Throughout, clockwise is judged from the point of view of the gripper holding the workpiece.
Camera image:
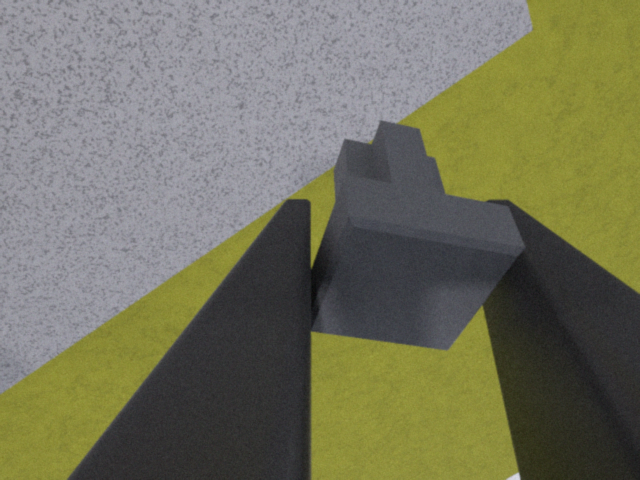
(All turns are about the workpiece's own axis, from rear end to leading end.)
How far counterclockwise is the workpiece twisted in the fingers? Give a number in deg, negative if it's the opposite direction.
-13.6
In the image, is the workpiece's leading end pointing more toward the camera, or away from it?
Away
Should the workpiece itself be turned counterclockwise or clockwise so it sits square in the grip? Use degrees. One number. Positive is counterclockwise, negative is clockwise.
13.6
